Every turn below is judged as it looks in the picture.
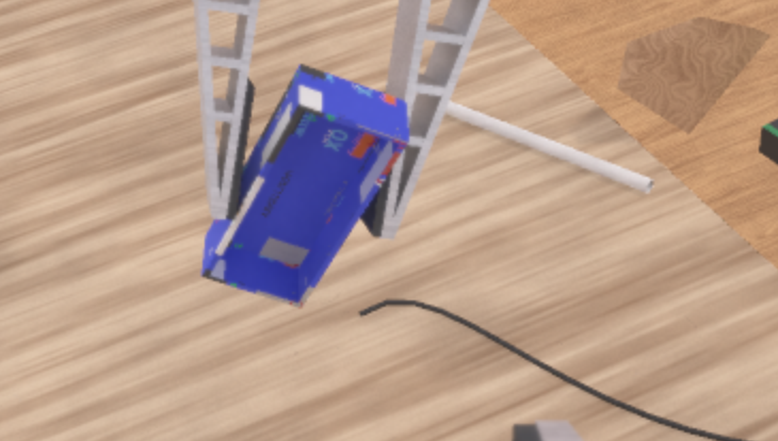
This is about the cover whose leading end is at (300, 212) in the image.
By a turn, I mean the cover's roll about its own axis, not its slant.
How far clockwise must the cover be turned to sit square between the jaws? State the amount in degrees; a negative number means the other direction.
-12
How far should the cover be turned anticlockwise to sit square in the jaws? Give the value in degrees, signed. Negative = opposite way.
12
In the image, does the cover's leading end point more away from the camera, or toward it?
Toward
